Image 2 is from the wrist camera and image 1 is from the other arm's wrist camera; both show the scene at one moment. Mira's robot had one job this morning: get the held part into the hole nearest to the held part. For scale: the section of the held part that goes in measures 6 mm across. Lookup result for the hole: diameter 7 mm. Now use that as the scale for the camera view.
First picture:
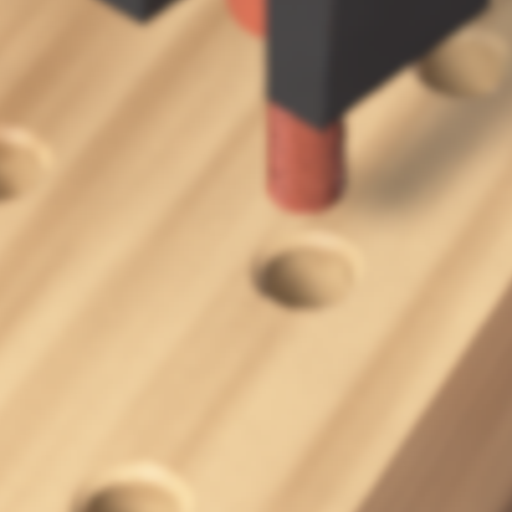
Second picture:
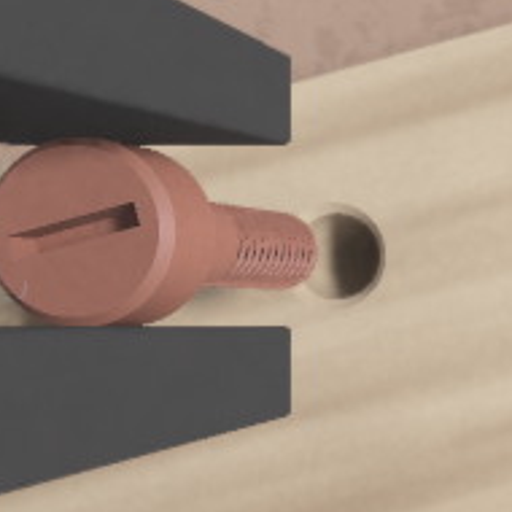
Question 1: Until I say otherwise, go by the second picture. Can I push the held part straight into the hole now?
Yes. It's lined up and straight, so guide it straight in.
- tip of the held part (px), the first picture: (306, 190)
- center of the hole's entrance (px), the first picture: (307, 270)
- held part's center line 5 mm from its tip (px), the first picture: (306, 140)
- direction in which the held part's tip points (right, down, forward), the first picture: [-0.08, 0.79, 0.60]
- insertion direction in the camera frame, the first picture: [-0.09, 0.79, 0.60]
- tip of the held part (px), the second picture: (280, 251)
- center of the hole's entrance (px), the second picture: (332, 255)
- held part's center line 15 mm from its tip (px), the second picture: (162, 239)
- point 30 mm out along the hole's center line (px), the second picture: (94, 233)
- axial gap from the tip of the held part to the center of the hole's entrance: 8.2 mm
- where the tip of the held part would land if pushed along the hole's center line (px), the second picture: (332, 256)
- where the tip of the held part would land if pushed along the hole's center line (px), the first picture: (306, 270)
